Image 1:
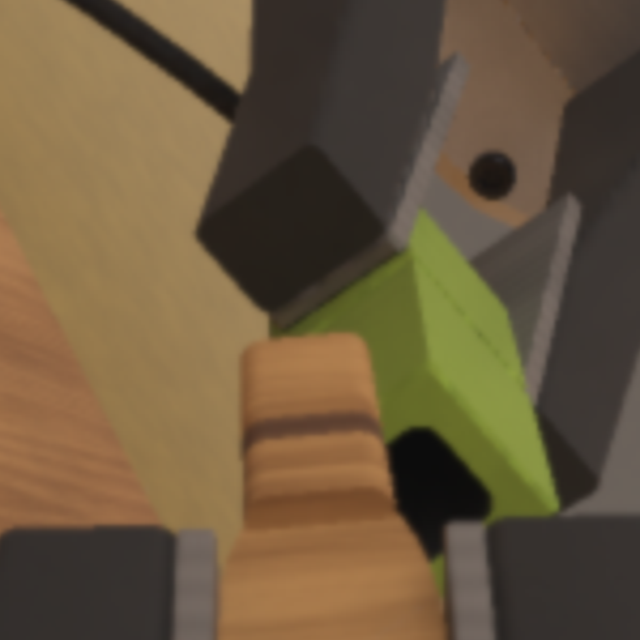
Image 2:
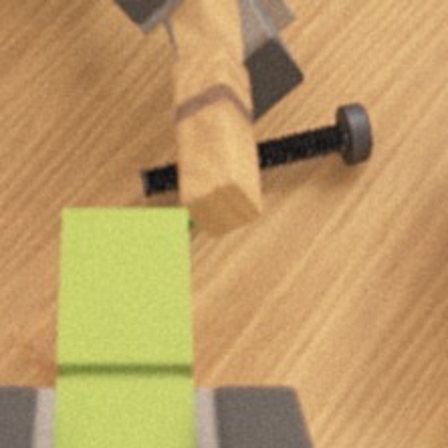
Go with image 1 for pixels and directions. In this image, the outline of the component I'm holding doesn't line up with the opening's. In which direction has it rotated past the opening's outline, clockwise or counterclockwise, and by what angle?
Clockwise, 35°.
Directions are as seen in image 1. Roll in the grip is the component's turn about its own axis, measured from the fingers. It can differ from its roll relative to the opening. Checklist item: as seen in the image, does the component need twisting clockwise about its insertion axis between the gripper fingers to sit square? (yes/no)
Yes
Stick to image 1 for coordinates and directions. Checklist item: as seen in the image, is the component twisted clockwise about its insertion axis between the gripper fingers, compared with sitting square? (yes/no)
No
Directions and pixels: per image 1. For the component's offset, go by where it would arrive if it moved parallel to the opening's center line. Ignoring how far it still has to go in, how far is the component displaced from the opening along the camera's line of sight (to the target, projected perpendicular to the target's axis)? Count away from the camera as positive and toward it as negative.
-8.7 mm
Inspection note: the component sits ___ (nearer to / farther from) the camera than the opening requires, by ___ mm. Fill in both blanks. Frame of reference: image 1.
Nearer to, 8.7 mm
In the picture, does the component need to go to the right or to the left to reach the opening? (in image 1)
It needs to go to the right.
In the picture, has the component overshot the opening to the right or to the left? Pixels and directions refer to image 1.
It has overshot to the left.
